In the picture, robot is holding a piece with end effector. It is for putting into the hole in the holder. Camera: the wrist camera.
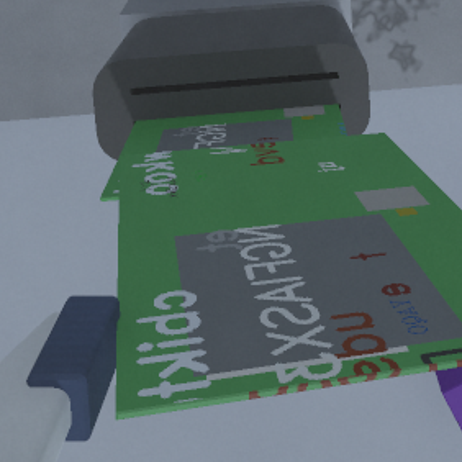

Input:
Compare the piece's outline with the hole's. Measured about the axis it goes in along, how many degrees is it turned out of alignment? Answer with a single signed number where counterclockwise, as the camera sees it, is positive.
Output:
-3 degrees

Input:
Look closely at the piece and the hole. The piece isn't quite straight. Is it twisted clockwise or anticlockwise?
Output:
clockwise

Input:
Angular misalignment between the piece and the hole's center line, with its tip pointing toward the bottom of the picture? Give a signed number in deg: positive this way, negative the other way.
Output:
+1

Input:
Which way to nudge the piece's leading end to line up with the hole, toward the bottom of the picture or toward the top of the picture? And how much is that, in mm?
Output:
Down, 1.9 mm

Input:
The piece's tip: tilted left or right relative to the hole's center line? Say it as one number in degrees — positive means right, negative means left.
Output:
-9

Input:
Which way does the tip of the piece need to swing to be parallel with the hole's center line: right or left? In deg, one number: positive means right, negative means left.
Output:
+9

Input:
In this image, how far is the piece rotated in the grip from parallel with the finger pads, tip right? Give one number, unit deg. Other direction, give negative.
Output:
-14
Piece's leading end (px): [256, 145]
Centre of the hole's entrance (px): [235, 83]
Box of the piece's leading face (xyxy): [126, 132, 378, 159]
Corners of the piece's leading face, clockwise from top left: [126, 154], [378, 132], [378, 137], [126, 159]
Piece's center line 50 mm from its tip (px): [304, 245]
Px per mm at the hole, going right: 3.8
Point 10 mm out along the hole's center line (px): [234, 93]

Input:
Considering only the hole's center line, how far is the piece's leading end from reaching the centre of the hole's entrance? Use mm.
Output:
Unclear when looking along the axis: about 38 to 63 mm. A look from the side would settle it.
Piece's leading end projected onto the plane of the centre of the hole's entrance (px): [258, 75]
